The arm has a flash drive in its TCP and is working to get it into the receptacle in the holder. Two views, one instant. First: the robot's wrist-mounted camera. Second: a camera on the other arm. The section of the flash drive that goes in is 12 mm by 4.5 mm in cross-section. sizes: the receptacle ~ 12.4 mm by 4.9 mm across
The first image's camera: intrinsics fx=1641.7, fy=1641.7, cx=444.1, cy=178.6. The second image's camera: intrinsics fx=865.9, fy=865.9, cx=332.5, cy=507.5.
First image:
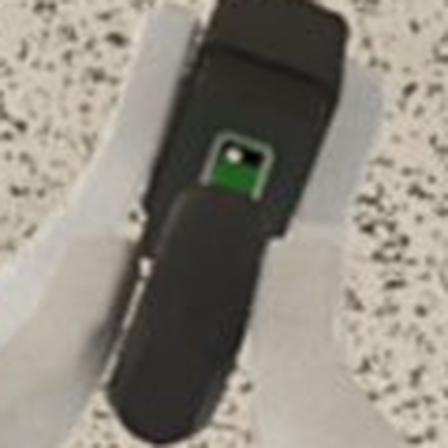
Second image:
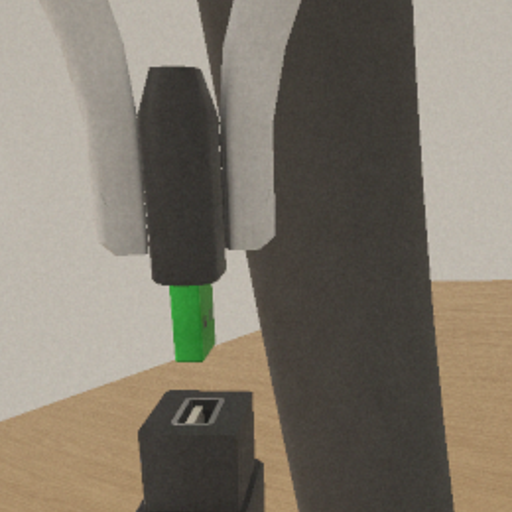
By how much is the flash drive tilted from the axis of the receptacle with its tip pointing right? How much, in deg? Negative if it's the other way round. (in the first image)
1
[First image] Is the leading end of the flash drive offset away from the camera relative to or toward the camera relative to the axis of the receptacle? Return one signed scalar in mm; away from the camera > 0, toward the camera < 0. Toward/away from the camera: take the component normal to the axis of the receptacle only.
-1.9
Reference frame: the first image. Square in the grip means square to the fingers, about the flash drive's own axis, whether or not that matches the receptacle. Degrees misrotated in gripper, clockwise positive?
+21°
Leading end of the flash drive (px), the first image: [222, 210]
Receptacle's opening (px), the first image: [227, 193]
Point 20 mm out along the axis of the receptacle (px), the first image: [206, 268]
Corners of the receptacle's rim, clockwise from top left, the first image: [224, 138], [266, 153], [230, 247], [189, 232]
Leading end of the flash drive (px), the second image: [196, 353]
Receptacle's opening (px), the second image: [198, 411]
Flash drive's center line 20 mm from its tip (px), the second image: [186, 223]
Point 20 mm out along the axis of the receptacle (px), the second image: [191, 286]
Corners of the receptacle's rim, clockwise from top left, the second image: [190, 399], [219, 399], [207, 423], [176, 423]
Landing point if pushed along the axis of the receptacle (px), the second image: [199, 407]
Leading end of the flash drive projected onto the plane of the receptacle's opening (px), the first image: [231, 178]
